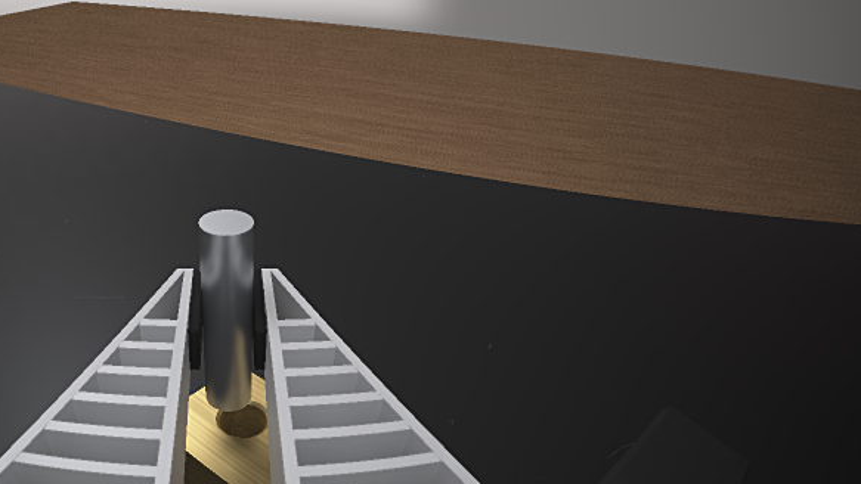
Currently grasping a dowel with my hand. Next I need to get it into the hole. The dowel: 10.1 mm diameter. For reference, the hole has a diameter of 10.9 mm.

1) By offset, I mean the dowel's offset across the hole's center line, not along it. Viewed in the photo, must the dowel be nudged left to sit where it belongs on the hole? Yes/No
No
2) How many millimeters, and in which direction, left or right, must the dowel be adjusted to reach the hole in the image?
3.3 mm, right
